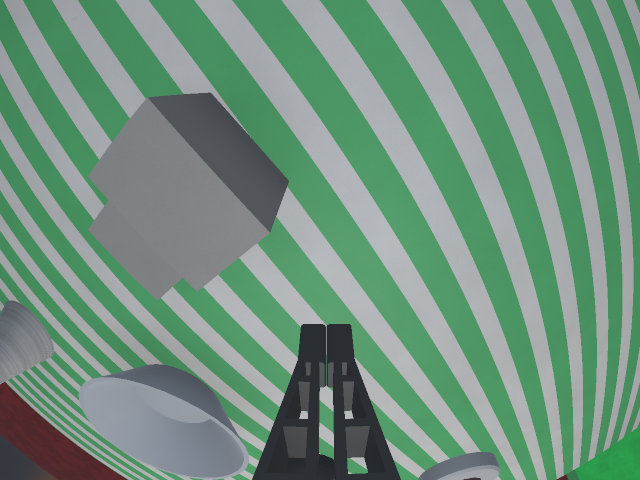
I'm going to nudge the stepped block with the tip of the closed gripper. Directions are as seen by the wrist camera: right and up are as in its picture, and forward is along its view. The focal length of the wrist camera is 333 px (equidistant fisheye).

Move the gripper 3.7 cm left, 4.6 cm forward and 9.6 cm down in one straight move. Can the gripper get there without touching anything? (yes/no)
yes
